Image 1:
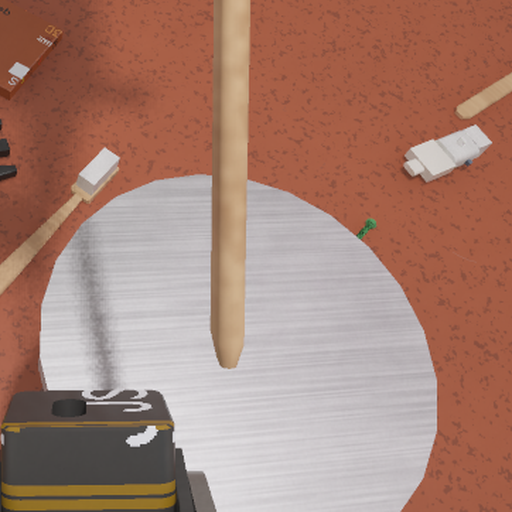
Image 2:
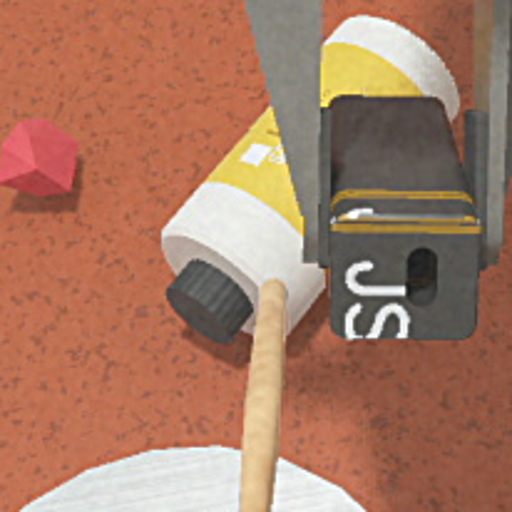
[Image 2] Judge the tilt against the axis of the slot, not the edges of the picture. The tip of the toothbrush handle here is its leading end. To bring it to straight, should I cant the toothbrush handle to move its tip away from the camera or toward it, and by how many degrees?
Tip toward the camera, 11°

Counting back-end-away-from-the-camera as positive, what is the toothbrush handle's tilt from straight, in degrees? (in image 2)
-11 degrees

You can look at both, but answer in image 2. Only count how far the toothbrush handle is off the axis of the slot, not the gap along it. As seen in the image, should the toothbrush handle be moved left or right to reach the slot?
Right

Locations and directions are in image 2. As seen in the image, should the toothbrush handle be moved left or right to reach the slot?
Right
